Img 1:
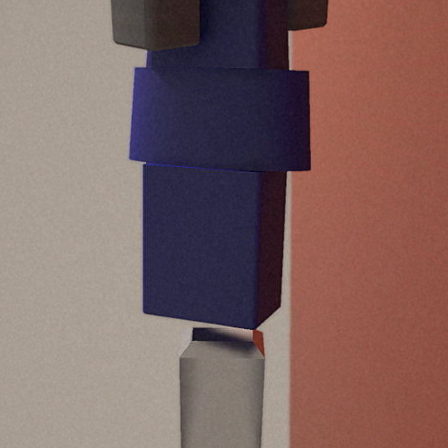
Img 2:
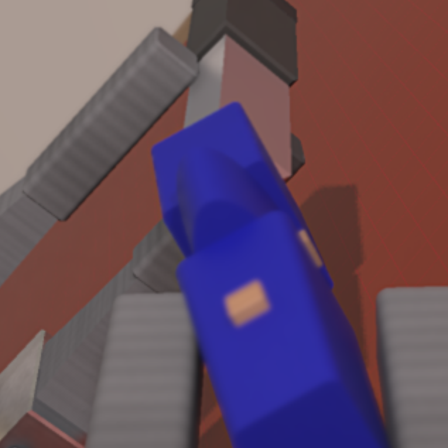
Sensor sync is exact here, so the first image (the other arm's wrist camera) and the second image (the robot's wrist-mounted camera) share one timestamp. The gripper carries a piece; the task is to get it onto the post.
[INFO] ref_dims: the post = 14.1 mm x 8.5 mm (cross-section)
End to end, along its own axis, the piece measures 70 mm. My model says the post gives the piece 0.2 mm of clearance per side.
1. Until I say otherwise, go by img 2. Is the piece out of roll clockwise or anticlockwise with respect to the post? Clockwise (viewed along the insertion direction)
Clockwise
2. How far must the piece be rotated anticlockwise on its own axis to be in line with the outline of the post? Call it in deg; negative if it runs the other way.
21
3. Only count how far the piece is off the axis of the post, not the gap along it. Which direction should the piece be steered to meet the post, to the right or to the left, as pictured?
It should be steered to the right.
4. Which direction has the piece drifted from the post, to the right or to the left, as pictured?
It has drifted to the left.
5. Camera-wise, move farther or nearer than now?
Farther
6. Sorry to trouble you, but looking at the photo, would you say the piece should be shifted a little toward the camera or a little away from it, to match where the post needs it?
away
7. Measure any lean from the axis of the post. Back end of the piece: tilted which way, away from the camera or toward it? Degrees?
Toward the camera, 9°
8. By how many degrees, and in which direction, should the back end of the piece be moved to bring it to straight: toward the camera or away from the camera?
9°, away from the camera
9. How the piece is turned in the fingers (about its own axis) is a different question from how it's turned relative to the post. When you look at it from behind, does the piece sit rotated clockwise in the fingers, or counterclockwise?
counterclockwise
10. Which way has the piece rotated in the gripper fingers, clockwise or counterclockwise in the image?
Counterclockwise
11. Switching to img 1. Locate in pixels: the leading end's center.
(213, 310)
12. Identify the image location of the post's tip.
(222, 334)
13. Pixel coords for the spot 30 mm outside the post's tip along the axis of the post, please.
(224, 161)
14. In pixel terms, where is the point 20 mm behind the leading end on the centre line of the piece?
(215, 189)
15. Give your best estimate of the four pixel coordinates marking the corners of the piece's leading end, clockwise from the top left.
(139, 314), (176, 292), (282, 307), (256, 331)
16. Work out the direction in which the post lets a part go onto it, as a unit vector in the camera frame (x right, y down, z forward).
[-0.01, 0.90, 0.44]
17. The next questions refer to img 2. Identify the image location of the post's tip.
(235, 172)
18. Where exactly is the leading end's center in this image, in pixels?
(226, 180)
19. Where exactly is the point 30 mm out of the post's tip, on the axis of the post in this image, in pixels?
(228, 295)
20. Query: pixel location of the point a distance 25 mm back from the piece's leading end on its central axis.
(250, 255)
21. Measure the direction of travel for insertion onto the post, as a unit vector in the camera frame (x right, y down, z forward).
[0.01, -0.35, 0.94]
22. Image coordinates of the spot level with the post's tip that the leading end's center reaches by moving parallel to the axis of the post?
(227, 165)
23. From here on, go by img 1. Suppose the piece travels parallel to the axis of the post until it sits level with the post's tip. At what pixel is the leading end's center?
(212, 333)
